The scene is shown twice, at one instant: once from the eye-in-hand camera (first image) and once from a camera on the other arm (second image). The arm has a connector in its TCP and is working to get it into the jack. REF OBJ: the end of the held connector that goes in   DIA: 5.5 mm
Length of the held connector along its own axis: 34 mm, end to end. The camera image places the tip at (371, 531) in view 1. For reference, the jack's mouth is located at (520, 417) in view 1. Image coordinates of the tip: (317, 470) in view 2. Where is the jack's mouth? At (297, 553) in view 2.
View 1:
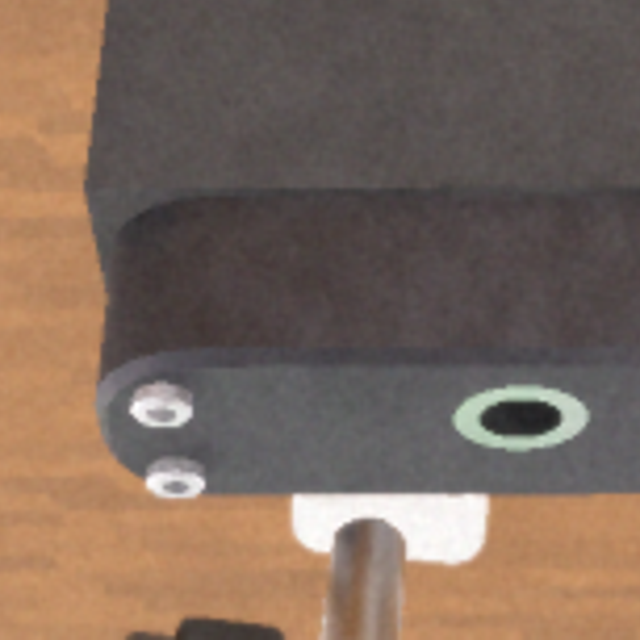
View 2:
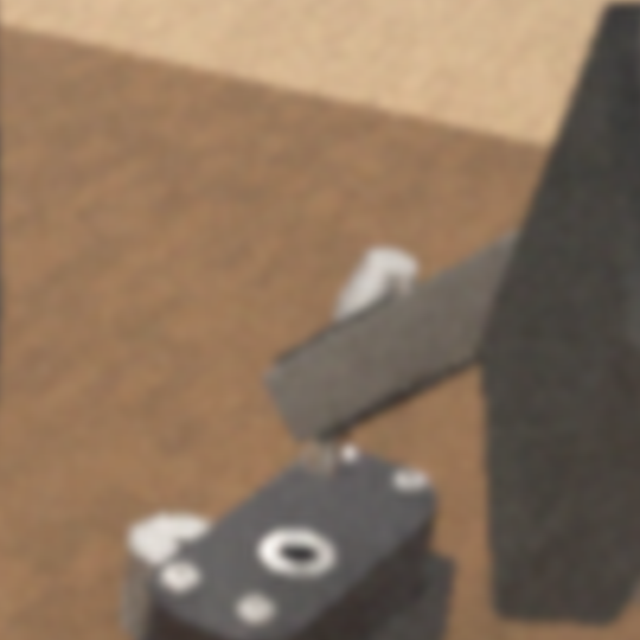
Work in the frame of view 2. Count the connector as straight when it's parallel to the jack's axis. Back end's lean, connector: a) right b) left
a

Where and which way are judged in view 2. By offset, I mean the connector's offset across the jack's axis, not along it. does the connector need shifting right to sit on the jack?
no

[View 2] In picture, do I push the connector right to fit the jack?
No

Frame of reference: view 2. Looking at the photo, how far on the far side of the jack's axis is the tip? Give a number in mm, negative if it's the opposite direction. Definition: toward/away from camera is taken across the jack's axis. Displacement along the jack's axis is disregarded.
+11.8

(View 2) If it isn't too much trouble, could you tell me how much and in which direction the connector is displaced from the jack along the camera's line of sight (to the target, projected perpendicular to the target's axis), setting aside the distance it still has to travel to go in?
11.8 mm away from the camera
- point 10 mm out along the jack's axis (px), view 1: (527, 554)
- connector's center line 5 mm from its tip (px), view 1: (364, 596)
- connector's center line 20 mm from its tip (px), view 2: (361, 348)
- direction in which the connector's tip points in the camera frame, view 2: [-0.23, 0.83, 0.51]
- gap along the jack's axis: 6.6 mm
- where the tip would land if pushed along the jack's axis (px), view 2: (312, 510)
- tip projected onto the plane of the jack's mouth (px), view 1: (371, 443)

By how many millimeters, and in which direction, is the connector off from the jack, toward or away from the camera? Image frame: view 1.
3.9 mm away from the camera

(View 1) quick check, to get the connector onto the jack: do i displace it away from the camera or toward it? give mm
toward the camera, 3.9 mm

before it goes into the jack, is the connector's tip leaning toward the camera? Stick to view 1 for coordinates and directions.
no

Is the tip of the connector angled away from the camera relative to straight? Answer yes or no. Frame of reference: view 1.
yes
